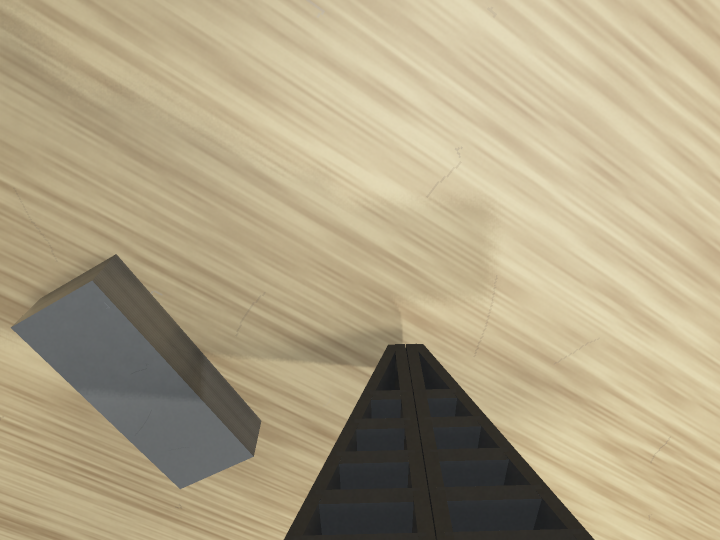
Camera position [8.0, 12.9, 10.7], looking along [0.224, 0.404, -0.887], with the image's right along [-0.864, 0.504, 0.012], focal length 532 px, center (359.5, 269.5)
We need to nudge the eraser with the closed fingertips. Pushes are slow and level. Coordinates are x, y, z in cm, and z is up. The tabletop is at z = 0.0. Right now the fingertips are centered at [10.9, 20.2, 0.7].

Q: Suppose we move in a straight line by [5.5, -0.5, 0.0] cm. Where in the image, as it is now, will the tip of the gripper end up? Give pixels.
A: [202, 444]

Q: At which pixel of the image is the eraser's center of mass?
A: [150, 379]

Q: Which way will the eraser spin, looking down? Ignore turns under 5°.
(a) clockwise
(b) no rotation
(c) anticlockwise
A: a

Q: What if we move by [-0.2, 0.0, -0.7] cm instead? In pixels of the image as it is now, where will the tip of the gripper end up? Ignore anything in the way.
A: [410, 346]
